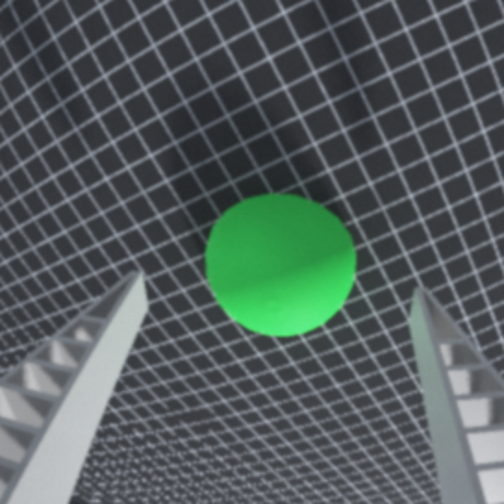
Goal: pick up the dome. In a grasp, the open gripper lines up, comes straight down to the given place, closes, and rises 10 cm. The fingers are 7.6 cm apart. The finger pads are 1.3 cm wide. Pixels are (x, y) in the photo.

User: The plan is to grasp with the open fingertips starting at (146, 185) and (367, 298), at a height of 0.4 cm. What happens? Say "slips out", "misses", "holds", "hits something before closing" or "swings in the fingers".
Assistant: holds
